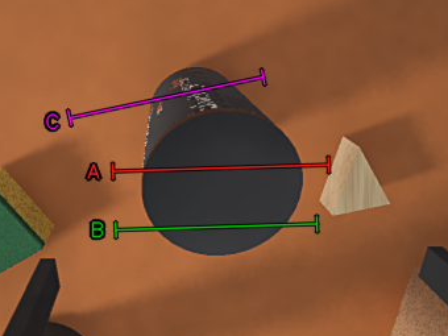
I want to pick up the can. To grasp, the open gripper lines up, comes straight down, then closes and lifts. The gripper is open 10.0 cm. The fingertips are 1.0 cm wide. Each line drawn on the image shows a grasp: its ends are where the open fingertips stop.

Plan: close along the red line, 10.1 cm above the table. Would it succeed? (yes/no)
yes
